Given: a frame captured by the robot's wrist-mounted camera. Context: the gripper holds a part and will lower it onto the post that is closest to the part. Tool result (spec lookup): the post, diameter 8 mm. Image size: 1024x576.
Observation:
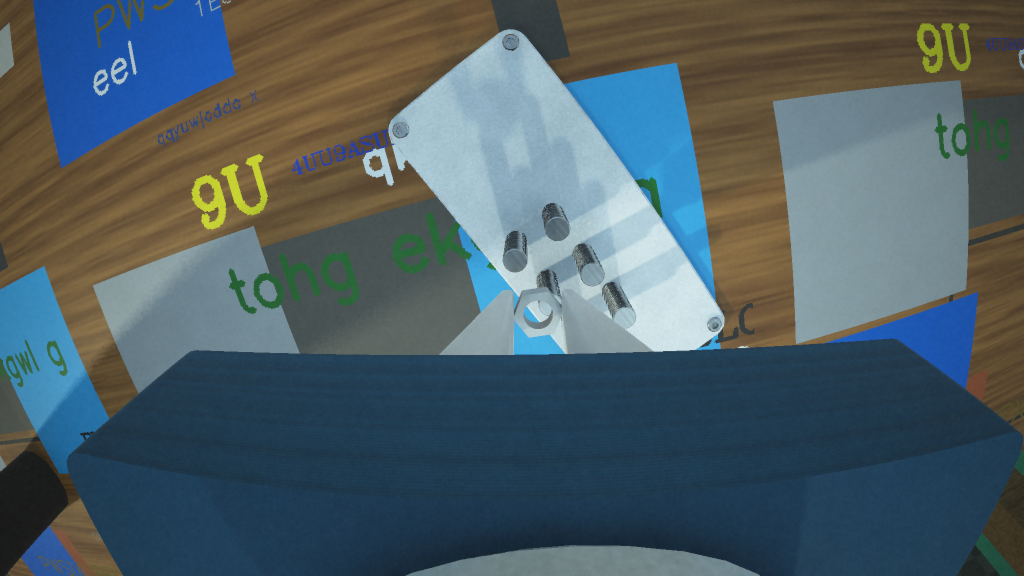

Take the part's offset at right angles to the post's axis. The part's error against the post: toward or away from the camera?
Toward
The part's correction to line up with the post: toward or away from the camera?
Away
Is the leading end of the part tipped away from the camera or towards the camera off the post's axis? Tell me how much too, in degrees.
5.1° away
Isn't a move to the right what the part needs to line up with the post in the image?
Yes
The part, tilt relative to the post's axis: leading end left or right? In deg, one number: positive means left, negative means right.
1.5
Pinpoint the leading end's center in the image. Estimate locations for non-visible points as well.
[537, 308]
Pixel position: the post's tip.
[550, 305]
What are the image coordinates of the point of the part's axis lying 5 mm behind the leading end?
[538, 313]
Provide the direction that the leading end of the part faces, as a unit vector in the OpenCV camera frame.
[-0.01, -0.23, 0.97]
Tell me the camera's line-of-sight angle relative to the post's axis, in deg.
20.4
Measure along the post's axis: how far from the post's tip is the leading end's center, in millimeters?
11.3 mm
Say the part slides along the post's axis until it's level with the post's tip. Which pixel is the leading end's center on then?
[536, 296]
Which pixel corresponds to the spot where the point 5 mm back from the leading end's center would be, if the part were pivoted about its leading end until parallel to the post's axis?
[537, 314]
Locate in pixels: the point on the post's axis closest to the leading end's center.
[552, 318]
